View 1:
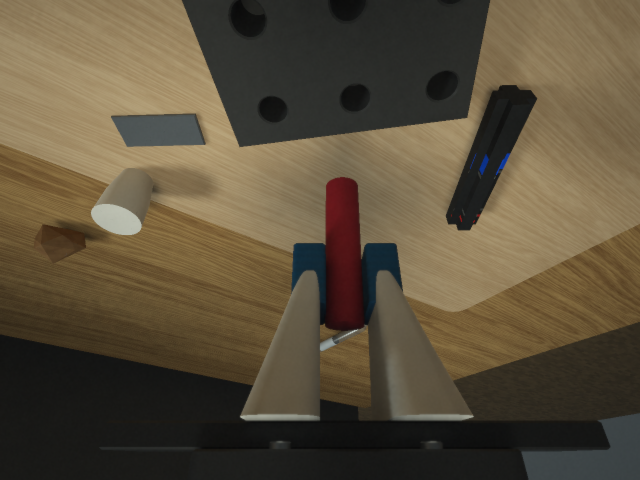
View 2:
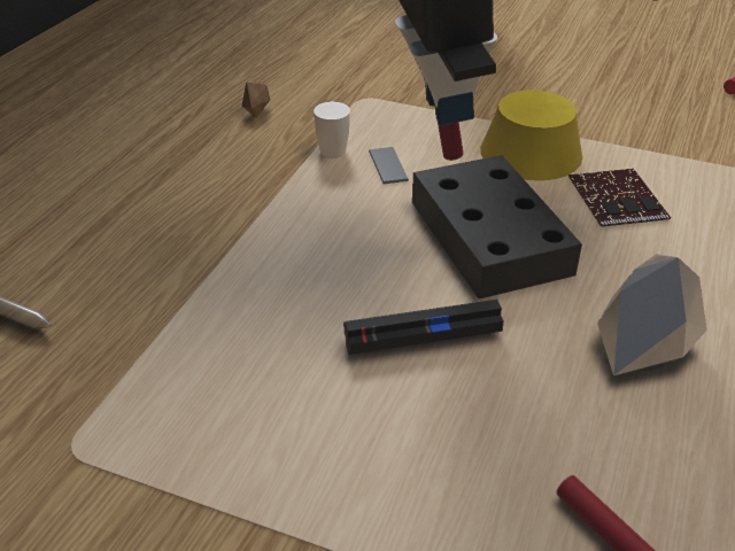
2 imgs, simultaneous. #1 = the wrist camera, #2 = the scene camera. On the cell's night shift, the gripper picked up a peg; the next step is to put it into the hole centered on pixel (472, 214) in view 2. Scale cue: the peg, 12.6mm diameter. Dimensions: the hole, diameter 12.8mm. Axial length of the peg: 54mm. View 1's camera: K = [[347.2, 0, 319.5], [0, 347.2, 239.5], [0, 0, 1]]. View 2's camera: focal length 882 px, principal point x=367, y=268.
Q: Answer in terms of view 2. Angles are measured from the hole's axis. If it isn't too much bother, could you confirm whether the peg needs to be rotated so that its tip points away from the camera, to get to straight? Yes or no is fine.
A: No
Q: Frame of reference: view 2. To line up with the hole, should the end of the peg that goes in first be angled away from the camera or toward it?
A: toward
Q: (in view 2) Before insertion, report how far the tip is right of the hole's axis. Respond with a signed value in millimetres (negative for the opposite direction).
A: -14.9
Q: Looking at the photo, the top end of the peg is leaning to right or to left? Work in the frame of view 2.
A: left
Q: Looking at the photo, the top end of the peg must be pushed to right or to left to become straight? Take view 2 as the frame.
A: right
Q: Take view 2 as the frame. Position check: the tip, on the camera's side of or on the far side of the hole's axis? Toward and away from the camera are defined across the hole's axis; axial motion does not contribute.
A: Far side
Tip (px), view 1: x=341, y=187
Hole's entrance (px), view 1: x=355, y=99
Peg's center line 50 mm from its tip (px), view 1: x=344, y=312
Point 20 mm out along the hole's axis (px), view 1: x=358, y=125
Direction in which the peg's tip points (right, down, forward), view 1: [0.01, -0.89, 0.46]
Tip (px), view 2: x=453, y=154
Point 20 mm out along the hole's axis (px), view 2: x=474, y=188
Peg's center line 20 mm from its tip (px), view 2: x=448, y=126
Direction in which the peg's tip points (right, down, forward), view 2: [0.20, 0.74, 0.64]
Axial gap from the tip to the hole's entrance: 41.9 mm
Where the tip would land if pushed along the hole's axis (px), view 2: x=449, y=210
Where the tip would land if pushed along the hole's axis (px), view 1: x=338, y=126
